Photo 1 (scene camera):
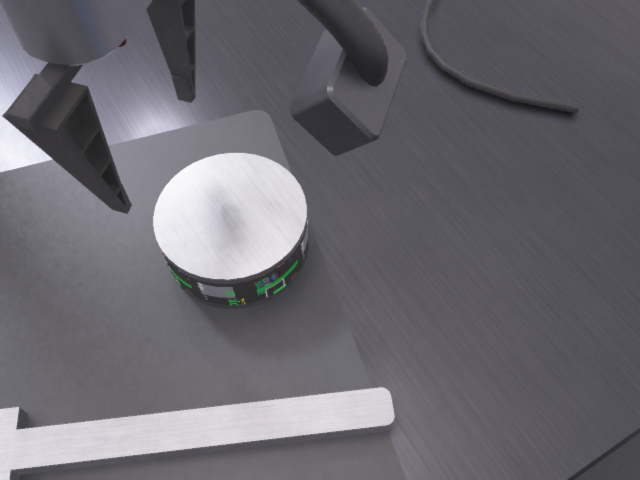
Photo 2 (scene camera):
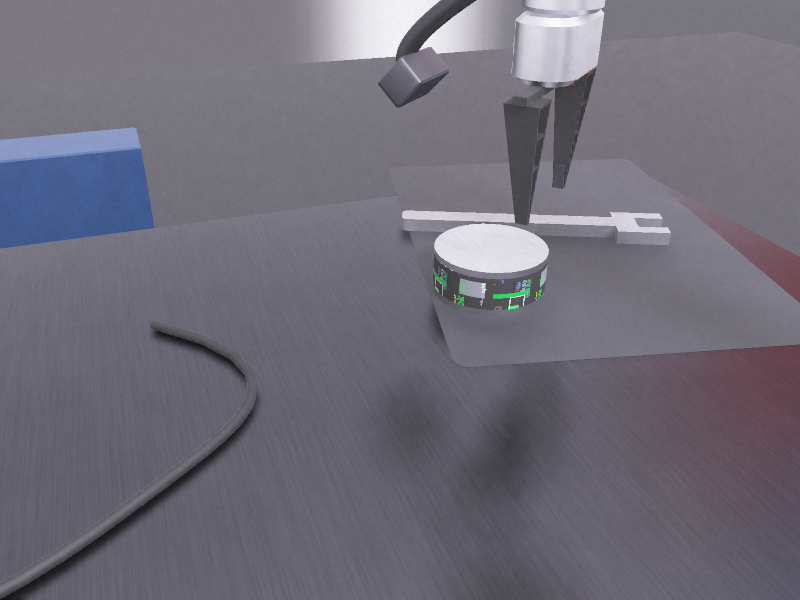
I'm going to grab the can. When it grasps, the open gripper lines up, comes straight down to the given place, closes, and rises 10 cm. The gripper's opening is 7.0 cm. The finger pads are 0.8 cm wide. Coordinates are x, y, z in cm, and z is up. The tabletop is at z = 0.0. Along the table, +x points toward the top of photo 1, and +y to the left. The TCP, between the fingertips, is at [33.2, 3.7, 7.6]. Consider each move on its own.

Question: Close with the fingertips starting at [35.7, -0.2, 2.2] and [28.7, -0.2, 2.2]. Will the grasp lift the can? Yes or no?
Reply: No

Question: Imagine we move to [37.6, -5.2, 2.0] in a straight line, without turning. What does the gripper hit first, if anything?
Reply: The can

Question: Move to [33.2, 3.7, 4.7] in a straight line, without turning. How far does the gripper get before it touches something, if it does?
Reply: All the way
